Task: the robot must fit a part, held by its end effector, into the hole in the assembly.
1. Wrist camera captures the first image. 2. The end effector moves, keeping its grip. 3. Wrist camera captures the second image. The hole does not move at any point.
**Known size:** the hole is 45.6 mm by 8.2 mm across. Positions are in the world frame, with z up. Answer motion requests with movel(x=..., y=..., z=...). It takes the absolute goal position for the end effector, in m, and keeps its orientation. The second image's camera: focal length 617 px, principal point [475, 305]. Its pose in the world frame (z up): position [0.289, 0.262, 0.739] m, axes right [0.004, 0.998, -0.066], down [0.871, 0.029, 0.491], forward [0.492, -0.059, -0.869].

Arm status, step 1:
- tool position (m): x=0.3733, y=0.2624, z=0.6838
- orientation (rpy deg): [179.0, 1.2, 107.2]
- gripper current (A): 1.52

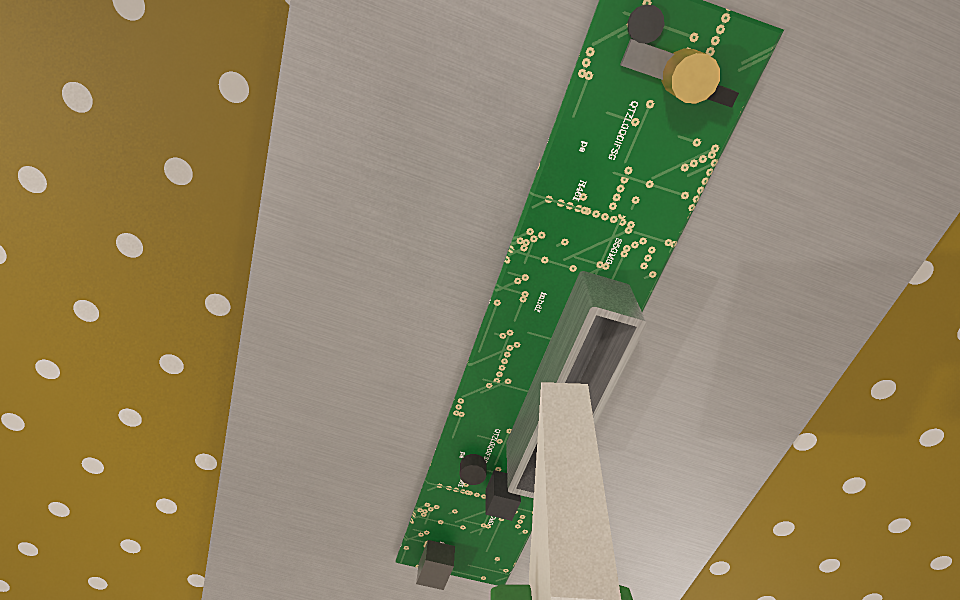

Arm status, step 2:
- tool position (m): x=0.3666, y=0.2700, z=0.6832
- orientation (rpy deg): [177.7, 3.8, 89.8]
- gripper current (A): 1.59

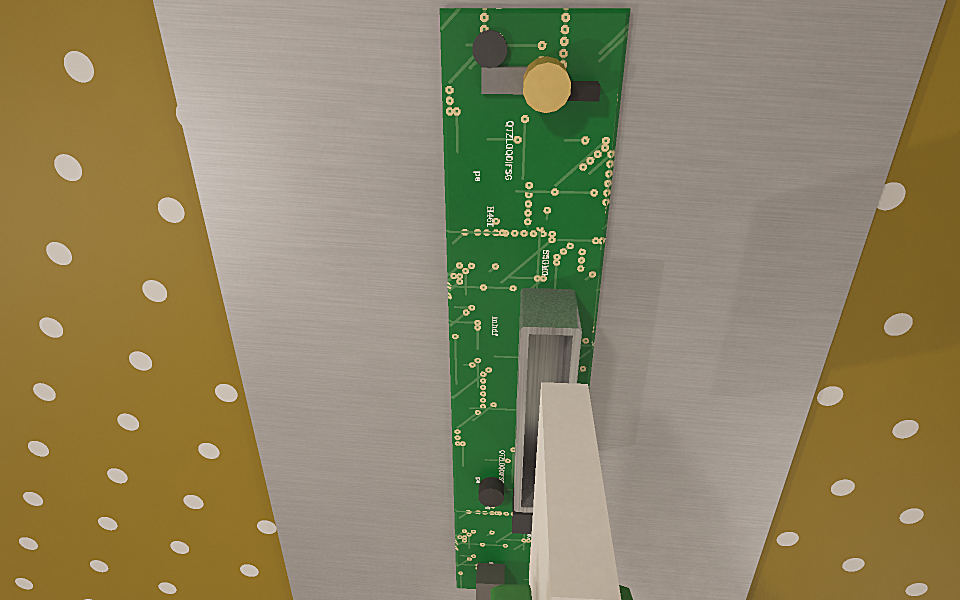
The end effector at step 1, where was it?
x=0.3733, y=0.2624, z=0.6838
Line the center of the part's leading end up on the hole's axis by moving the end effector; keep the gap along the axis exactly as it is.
movel(x=0.3730, y=0.2693, z=0.6832)
